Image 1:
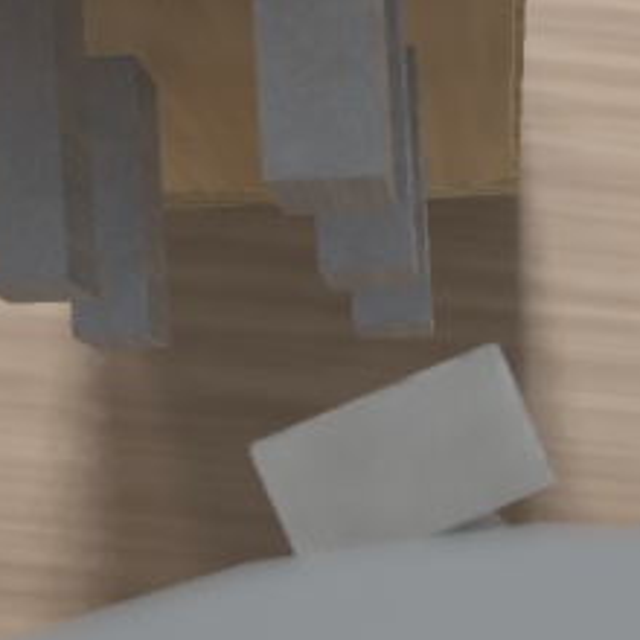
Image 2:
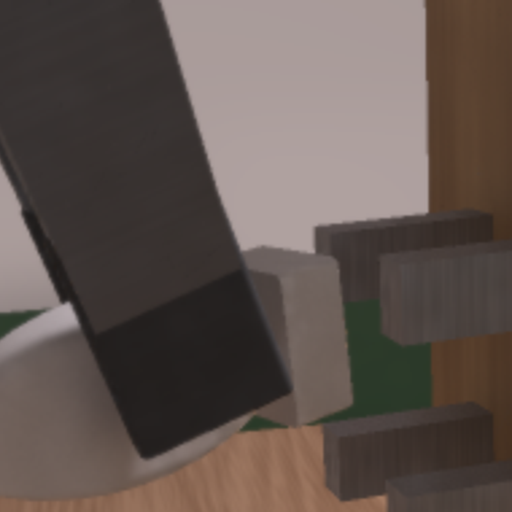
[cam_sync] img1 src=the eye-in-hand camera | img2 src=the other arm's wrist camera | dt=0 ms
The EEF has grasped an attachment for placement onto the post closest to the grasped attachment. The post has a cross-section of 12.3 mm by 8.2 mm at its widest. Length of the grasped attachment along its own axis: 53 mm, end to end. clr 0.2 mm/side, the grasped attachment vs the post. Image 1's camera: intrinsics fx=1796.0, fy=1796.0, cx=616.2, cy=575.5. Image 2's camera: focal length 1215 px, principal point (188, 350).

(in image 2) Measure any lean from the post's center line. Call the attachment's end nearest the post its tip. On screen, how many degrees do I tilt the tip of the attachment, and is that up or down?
9°, down
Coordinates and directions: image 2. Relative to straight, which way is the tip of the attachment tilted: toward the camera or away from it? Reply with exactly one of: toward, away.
away
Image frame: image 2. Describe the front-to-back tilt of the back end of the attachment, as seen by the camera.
Leaning toward the camera
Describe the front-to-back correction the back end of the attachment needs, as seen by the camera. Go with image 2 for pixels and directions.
Leaning away from the camera
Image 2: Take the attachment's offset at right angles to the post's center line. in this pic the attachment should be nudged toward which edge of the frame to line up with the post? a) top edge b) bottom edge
a
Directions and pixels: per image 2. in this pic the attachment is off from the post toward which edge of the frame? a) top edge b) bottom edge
b
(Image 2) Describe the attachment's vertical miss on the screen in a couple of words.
Too far down
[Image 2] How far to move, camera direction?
2.1 mm away from the camera.
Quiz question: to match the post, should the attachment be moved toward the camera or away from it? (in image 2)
Away from it
